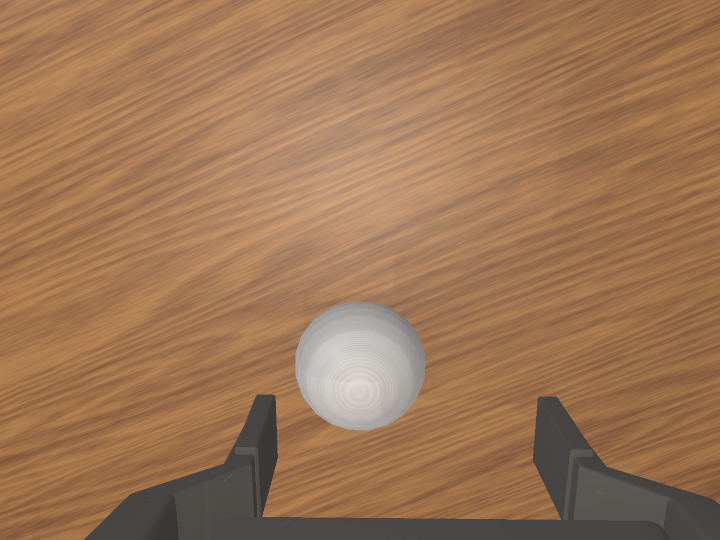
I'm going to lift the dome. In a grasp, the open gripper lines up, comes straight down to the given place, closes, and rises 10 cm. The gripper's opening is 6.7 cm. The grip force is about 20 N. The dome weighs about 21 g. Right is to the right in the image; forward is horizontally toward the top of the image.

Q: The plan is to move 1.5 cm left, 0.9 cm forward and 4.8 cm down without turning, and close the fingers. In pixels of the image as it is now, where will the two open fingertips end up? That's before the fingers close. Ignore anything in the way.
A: (253, 329) and (453, 330)

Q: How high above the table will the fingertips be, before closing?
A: 3.1 cm

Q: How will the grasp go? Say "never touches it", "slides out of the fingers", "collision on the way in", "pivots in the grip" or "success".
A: never touches it
